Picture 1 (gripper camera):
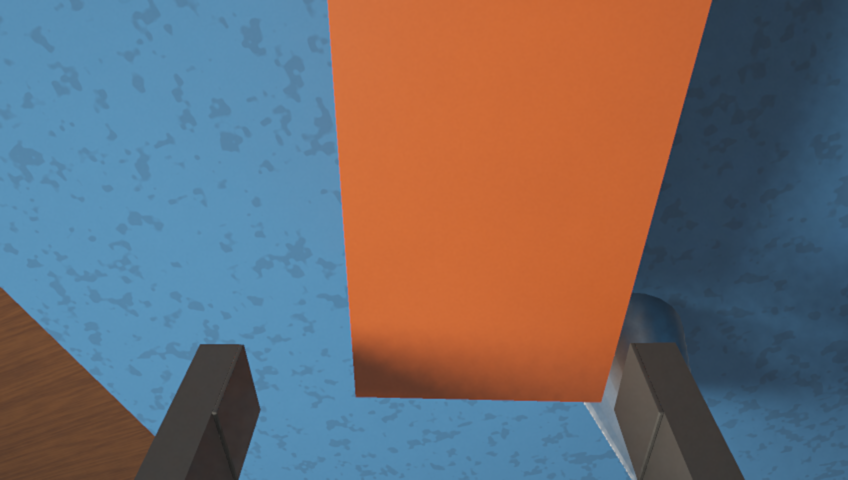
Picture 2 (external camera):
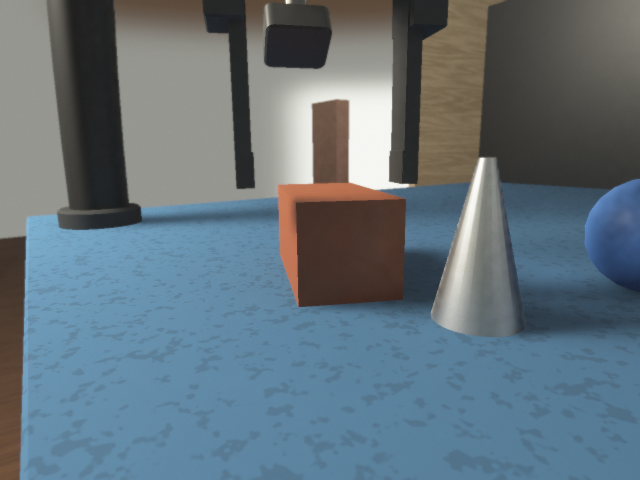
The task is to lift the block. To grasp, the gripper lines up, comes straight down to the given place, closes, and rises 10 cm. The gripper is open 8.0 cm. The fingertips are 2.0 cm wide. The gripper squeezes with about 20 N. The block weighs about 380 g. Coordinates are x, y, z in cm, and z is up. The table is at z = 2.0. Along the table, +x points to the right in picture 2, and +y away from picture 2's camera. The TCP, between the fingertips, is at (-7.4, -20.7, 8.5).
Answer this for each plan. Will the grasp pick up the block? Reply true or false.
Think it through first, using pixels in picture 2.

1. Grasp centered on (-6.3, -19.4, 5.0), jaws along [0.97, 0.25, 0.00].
Open fingertips: (279, 244) and (407, 236)
Their height above the table: 3.0 cm
Way in: clear.
The fingers overlap it by 2.7 cm from their tips.
Width at the pads: 6.0 cm
Once gripped, the pads press on it head-on.
Weight: about 380 g
Center of mass: (330, 232), 3.6 cm horizontally from the middle of where it's gripped
The pads can hold that.
Answer: true
